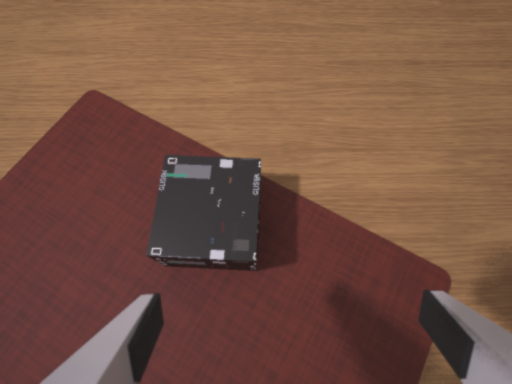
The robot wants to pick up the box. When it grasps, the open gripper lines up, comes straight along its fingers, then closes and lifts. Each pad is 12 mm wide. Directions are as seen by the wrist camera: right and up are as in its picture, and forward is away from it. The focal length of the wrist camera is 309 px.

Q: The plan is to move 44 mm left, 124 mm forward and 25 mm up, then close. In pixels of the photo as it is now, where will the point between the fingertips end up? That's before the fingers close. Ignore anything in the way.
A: (211, 210)

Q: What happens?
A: It's held firmly, and lifts cleanly.
